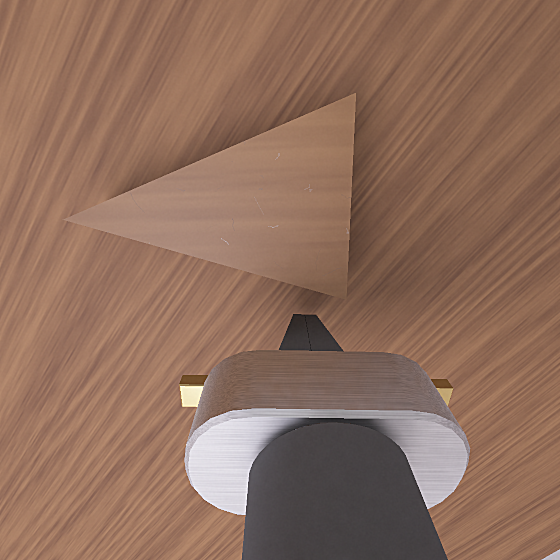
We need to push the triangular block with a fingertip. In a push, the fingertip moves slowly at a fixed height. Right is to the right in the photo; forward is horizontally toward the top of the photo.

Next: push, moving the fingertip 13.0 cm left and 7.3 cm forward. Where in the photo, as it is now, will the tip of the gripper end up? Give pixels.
(17, 174)

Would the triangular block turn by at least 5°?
No
